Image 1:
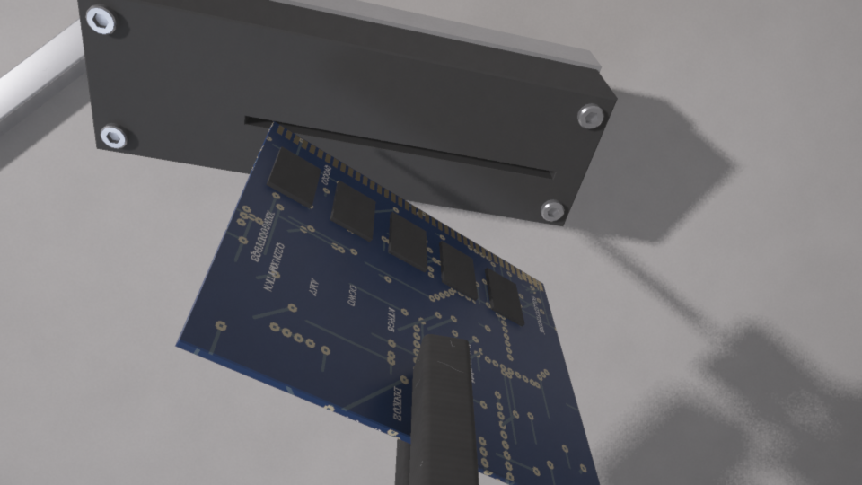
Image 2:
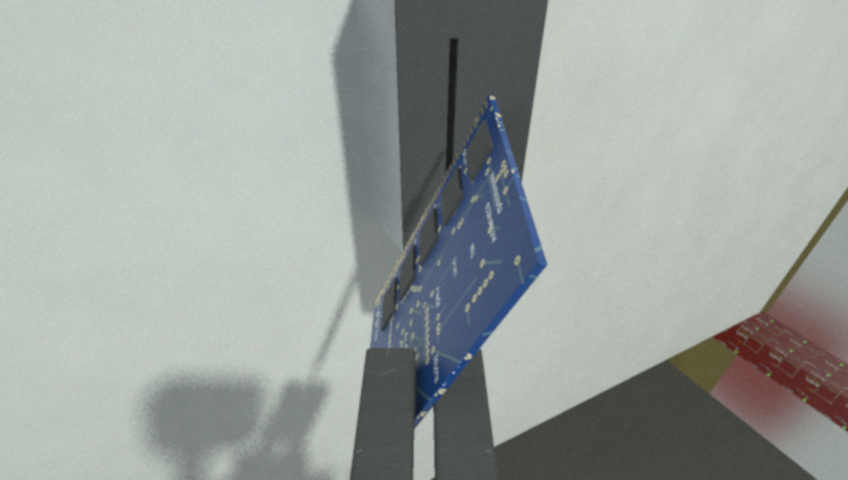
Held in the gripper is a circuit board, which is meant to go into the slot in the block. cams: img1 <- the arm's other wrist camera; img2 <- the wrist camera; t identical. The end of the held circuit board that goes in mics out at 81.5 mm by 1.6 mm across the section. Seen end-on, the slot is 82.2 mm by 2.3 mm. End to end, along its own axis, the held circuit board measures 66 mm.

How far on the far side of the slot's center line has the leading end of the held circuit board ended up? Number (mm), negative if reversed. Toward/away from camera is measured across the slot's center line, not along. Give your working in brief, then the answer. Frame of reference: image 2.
Image 2: leading end at (425, 215), slot at (449, 171)
Image 1: leading end at (420, 212), slot at (405, 149)
Let g be the gap along the axis, d the offset away from image 2's camera, and s the offset to the right in image 2
s ≈ -8.0 mm
In image 2 it looks 12.3 mm out along the axis: 0.49 g + 0.87 d + 0.05 s = 12.3
In image 1 it looks 3.9 mm across the axis (right is positive): 0.99 d + 0.13 s = 3.9
Solving: g = 17.1 mm, d = 5.0 mm
Answer: 5.0
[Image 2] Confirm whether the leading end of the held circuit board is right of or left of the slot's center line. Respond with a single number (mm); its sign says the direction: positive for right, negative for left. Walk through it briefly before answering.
Leading end at (425, 215), slot at (449, 171)
Gap along the axis ≈ 17.0 mm
Pushed straight in, it lands at (425, 186)
Its miss has a component of 24.4 px left
Scale that way ≈ 3.05 px/mm
Offset = 24.4 / 3.05 = 8.0 mm
Answer: -8.0
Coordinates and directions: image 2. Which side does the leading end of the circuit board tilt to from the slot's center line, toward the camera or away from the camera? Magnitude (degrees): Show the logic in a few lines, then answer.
Leading end at (425, 215)
50 mm back along its center line: (425, 344)
If it were straight, that would be at (425, 344)
The difference has a component of 0.0 px toward the camera
At about 3.0 px/mm, that's 0.0 / 3.0 = 0.0 mm
Its back end leans asin(0.0 / 50) = 0° that way
Answer: 0°
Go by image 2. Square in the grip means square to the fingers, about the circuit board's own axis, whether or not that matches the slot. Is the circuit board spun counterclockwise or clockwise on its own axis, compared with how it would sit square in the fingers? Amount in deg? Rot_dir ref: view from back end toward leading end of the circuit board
clockwise, 24°
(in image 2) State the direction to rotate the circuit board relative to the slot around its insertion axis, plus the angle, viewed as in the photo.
counterclockwise, 24°
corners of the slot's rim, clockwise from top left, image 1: (250, 117), (551, 171), (548, 178), (249, 125)
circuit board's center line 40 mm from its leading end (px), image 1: (424, 328)
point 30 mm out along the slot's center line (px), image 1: (405, 212)
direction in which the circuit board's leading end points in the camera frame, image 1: [-0.03, -0.59, 0.81]
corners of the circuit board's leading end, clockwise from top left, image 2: (485, 100), (490, 103), (381, 299), (376, 298)
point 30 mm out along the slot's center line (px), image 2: (453, 226)
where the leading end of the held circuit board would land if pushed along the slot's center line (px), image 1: (419, 177)
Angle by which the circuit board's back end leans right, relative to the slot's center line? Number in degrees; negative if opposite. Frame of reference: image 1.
0
